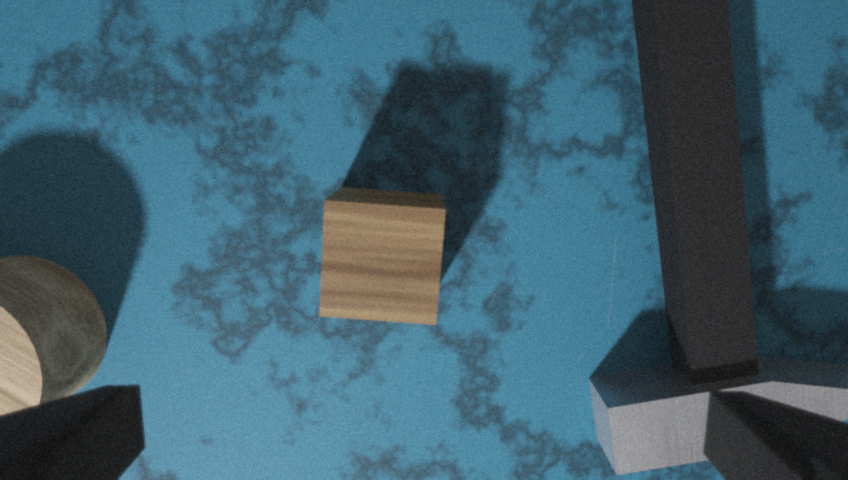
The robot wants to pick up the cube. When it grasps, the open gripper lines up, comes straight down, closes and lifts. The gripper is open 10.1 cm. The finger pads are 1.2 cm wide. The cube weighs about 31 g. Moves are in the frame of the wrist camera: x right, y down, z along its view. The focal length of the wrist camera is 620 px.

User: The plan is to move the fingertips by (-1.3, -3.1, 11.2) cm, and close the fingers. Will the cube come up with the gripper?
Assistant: Yes

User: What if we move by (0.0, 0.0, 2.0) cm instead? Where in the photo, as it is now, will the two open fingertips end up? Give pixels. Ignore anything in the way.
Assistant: (186, 389) and (662, 393)

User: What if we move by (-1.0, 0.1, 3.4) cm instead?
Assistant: (166, 378) and (594, 382)
